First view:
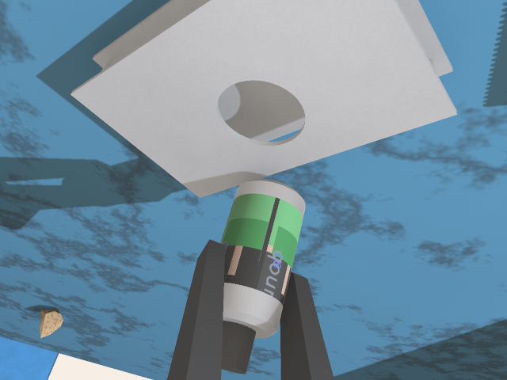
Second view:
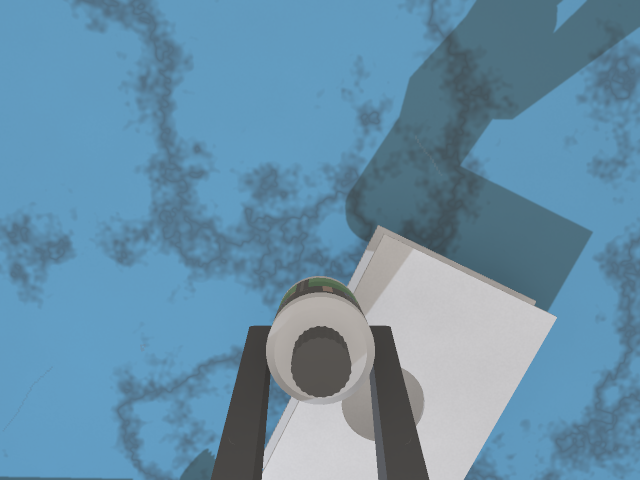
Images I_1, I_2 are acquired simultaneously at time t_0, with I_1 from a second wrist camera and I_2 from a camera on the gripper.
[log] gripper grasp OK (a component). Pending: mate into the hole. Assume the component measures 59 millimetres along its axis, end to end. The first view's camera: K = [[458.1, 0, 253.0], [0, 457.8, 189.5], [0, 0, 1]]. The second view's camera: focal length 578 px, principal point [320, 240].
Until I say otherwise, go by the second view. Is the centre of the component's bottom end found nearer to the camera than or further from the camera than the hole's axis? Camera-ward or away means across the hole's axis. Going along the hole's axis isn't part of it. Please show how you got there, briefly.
The second view: leading end at [319, 315], hole at [383, 403]
The first view: leading end at [272, 194], hole at [260, 115]
Let g be the gap along the axis, d the offset away from the second view's camera, and s the offset to the right in the second view
s ≈ -15.9 mm
In the second view it looks -29.1 mm out along the axis: 0.45 g + 0.89 d + 0.08 s = -29.1
In the first view it looks 25.7 mm out along the axis: 0.72 g - 0.69 d - 0.1 s = 25.7
Solving: g = 2.4 mm, d = -32.5 mm
=> Nearer

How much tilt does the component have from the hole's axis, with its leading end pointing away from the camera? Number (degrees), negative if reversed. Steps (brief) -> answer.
If it were straight, the component would be seen about 17° from end-on
It's seen about 10° from end-on
Its back end leans 17 - 10 = 7° nearer to the camera, so its leading end points further from the camera
=> 7

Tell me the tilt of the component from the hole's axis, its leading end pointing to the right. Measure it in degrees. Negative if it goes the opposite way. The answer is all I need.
-2
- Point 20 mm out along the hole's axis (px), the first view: [247, 168]
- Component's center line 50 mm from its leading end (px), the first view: [234, 335]
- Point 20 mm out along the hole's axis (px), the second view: [390, 435]
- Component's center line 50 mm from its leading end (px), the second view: [320, 356]
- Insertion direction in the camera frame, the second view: [0.00, -0.17, 0.98]
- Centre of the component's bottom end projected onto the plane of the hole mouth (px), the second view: [319, 313]
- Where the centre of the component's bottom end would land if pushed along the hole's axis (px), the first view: [273, 189]

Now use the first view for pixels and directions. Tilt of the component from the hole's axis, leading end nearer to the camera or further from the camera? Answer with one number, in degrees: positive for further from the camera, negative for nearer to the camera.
-7

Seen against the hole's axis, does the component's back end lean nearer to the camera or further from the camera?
Further

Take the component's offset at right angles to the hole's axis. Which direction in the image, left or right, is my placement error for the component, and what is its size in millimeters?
Right, 9.3 mm

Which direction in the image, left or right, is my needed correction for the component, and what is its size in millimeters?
Left, 9.3 mm
